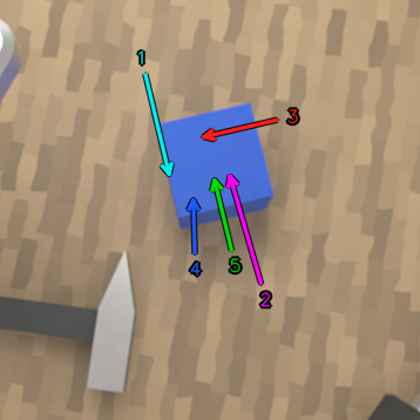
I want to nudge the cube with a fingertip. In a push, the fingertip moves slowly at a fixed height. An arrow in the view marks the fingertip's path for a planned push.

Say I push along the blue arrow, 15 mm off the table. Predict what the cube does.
It slides, and turns clockwise by about 25° (seen from above).
